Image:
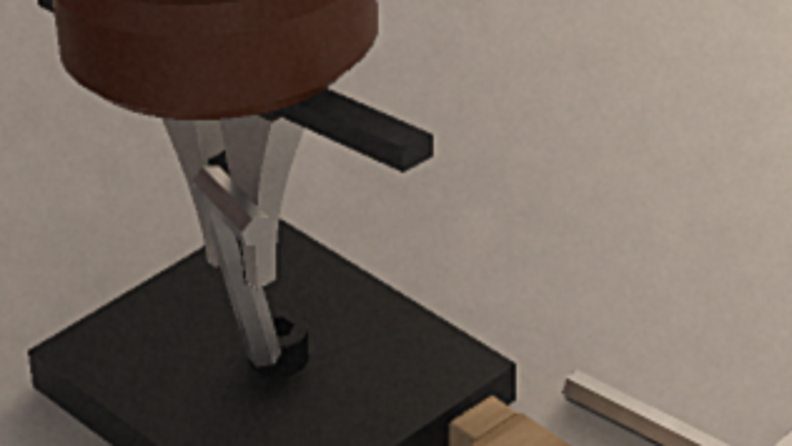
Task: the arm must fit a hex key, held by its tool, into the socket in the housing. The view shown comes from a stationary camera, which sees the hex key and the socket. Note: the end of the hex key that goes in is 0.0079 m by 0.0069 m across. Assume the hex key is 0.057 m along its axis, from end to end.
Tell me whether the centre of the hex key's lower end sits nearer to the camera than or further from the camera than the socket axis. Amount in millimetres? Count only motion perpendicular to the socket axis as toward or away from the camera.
Nearer, 13.3 mm
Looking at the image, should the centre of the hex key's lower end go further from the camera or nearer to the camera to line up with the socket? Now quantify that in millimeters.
Further, 13.3 mm
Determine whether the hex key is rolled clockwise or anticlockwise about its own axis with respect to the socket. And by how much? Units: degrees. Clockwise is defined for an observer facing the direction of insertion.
Unclear from this view: probably between 29.0° clockwise and 1.0° clockwise. A closer look or another angle would help.
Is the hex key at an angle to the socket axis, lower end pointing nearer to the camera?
No
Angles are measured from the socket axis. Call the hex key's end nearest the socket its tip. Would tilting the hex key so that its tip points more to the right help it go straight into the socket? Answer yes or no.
no
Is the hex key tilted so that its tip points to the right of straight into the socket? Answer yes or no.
yes
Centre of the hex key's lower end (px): x=265, y=356
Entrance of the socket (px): x=276, y=327
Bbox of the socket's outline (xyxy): [260, 316, 293, 338]
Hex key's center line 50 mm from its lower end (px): x=218, y=200
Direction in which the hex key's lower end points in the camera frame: [0.23, 0.72, 0.65]
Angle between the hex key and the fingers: 13.3°
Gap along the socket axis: 2.4 mm
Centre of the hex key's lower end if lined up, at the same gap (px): x=276, y=319
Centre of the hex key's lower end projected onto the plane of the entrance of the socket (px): x=265, y=364
